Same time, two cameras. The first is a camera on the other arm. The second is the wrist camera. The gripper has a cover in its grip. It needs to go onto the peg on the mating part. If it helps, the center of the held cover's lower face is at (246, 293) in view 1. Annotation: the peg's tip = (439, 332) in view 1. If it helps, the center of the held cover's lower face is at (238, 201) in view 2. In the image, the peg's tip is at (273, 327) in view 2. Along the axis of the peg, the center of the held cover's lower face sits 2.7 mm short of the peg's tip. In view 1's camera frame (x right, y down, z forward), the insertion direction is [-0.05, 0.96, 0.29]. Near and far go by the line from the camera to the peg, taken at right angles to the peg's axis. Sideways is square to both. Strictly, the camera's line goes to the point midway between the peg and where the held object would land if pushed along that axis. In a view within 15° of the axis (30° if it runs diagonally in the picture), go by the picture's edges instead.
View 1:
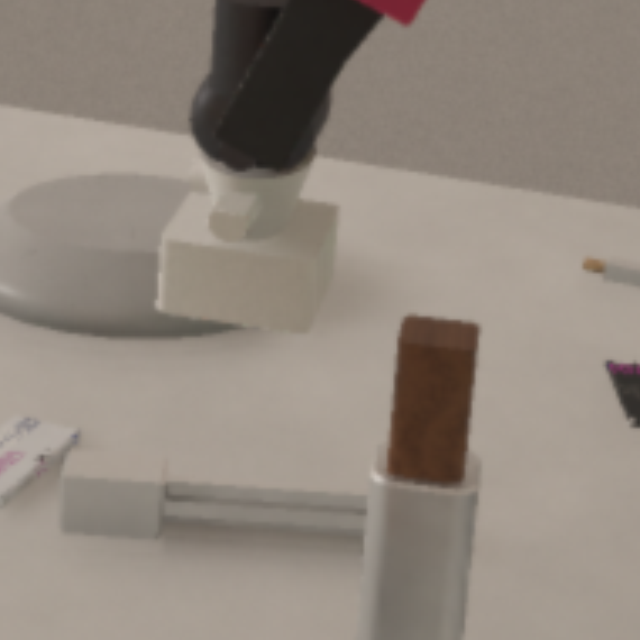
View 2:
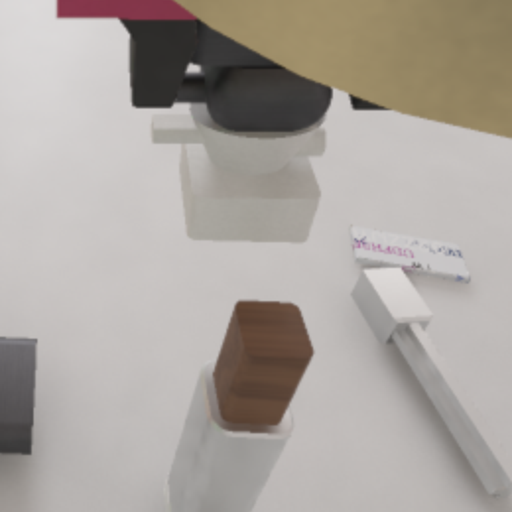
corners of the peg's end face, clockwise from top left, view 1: (403, 314), (480, 323), (476, 351), (396, 341)
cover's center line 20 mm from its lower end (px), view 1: (257, 163)
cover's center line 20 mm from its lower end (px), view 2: (254, 119)
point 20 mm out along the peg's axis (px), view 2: (306, 243)
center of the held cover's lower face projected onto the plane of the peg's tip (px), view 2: (236, 211)
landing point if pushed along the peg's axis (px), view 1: (245, 311)

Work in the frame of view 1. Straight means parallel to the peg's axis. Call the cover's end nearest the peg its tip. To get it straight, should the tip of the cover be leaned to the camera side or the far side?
Lean it 4° to the camera side.

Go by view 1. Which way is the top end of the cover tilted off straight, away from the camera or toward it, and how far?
Toward the camera, 4 degrees

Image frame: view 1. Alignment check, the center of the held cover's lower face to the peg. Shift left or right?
right

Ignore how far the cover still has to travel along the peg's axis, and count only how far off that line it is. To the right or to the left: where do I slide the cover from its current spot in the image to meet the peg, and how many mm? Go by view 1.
To the right, 27.6 mm

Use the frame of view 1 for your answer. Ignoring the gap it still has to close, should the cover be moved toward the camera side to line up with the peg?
Yes

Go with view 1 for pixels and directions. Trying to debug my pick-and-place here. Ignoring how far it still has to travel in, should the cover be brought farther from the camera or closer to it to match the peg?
Closer

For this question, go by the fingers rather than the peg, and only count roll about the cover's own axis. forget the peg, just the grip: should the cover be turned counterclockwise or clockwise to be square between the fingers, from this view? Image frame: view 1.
counterclockwise

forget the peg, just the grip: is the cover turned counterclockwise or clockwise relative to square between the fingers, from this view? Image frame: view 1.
clockwise

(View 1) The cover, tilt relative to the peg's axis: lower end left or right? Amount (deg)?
1° left

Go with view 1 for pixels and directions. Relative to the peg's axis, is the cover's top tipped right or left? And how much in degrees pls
1° right
